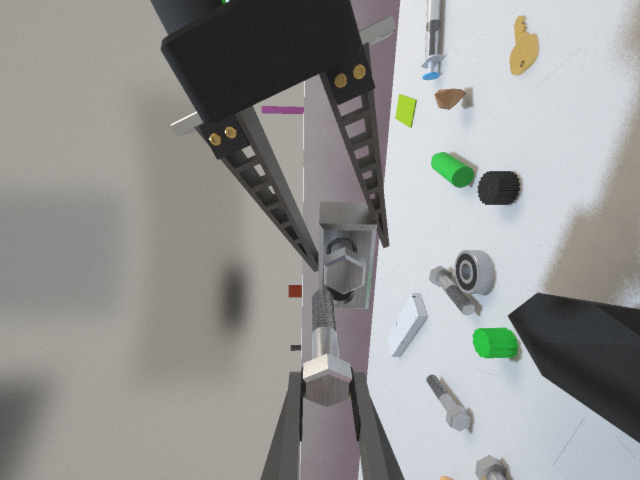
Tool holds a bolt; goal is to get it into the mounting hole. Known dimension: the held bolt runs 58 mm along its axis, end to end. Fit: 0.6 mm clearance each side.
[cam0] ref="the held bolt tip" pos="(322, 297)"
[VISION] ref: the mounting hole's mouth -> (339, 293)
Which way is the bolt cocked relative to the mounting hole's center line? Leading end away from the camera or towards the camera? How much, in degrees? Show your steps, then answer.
If it were straight, the bolt would be seen about 38° from end-on
It's seen about 38° from end-on
Its tail end leans 38 - 38 = 0°
=> 0°

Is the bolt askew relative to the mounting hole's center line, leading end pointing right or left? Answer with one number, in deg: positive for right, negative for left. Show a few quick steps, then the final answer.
Leading end at (322, 297)
50 mm back along its center line: (326, 373)
If it were straight, that would be at (321, 373)
The difference has a component of 4.8 px right
At about 2.45 px/mm, that's 4.8 / 2.45 = 2.0 mm
Its tail end leans asin(2.0 / 50) = 2° that way, so its leading end points left
=> -2
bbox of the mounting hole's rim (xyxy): [328, 283, 351, 302]
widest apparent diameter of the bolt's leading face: 21 px
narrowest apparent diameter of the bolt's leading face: 17 px
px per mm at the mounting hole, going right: 1.8
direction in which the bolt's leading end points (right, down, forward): [0.00, -0.43, 0.90]
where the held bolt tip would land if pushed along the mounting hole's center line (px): (322, 294)
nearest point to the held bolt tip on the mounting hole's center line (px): (339, 295)
